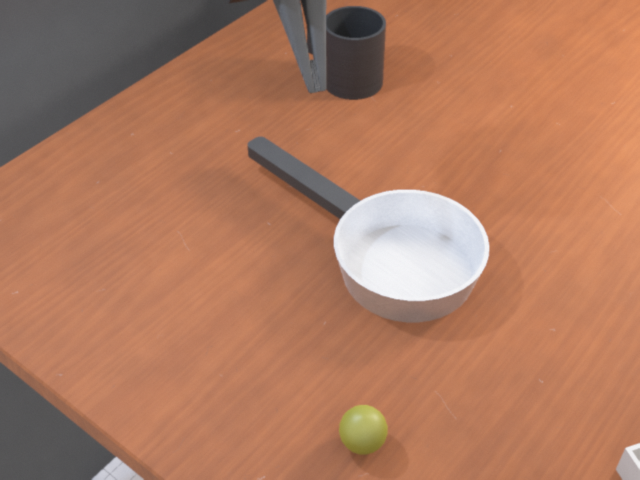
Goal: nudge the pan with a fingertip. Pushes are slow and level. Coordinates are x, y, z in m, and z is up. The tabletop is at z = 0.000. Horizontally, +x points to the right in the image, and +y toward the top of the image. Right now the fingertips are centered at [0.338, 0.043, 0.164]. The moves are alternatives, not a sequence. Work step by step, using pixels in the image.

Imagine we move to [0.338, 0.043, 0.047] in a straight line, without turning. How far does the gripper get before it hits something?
Path of the gripper's tip: [317, 92] to [318, 194]
Height above the table: 0.164 m to 0.047 m
Nothing is in the way.
Answer: All the way

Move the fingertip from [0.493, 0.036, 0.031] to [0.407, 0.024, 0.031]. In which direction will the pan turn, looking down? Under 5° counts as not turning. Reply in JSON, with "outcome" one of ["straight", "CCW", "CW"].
Center of mass: [398, 254]
Path: [482, 210] to [392, 219]
Looking along the push, its line passes 0.029 m right of the center of mass.
Pushing on the right turns it counterclockwise.
Answer: {"outcome": "CCW"}

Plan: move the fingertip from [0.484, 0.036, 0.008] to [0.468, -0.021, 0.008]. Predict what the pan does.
Center of mass: [398, 254]
Path: [470, 227] to [460, 271]
Looking along the push, its line passes 0.058 m left of the center of mass.
Pushing on the left turns it clockwise.
Answer: It slides, and turns clockwise by about 20° (seen from above).

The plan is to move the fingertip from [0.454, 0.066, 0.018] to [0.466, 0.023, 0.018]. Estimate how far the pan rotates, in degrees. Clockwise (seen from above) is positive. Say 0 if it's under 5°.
Center of mass: [398, 254]
Path: [436, 199] to [453, 230]
Looking along the push, its line passes 0.058 m left of the center of mass.
Pushing on the left turns it clockwise.
Answer: 15
